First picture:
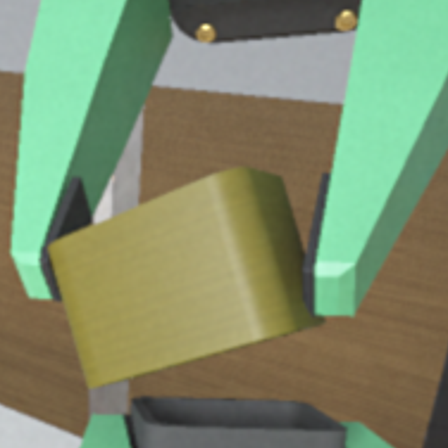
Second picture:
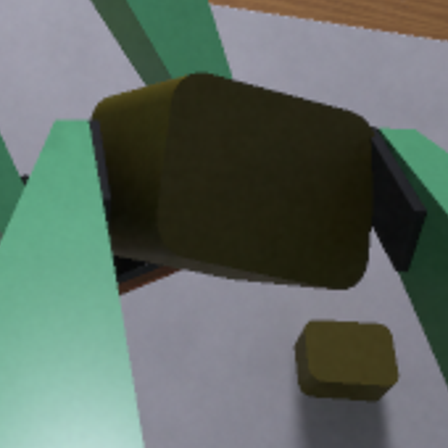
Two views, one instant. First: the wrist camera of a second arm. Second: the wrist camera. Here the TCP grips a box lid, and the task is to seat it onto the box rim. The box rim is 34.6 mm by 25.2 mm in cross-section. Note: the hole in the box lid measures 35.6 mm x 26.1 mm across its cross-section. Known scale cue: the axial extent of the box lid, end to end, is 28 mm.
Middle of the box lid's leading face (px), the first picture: (205, 357)
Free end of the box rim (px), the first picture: (231, 412)
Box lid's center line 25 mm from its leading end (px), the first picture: (167, 228)
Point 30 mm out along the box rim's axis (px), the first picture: (244, 248)
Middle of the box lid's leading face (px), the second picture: (176, 187)
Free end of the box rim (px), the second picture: (140, 204)
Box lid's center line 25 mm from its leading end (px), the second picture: (260, 182)
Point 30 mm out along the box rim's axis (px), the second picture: (168, 182)
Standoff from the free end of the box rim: 10 mm
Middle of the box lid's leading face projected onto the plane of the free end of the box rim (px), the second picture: (166, 194)
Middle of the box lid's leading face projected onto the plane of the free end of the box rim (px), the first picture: (201, 411)
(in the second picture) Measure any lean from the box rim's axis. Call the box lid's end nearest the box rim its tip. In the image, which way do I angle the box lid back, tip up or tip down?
Tip down
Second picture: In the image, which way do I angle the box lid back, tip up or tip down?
Tip down
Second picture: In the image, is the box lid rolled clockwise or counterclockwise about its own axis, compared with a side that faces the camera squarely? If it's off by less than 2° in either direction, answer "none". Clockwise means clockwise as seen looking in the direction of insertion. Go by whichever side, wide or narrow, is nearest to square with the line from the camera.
Clockwise
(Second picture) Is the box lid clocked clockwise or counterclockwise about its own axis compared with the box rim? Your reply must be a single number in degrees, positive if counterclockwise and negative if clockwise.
-32.0
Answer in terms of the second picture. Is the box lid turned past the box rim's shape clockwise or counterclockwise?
clockwise
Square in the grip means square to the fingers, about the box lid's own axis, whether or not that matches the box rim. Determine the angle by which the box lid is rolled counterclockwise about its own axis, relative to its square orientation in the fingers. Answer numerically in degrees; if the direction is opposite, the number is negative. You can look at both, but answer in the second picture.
-8.8
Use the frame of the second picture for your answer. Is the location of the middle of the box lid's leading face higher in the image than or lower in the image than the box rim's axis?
Higher
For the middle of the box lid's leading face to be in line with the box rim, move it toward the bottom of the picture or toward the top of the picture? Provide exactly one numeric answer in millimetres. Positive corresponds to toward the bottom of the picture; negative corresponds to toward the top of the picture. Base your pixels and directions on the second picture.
2
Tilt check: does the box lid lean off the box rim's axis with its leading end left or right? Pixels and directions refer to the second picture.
Left
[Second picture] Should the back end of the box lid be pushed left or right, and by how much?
Left, 20.9°
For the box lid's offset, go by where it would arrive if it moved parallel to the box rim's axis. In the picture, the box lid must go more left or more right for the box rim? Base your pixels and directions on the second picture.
More left
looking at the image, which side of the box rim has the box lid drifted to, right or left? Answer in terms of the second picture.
right
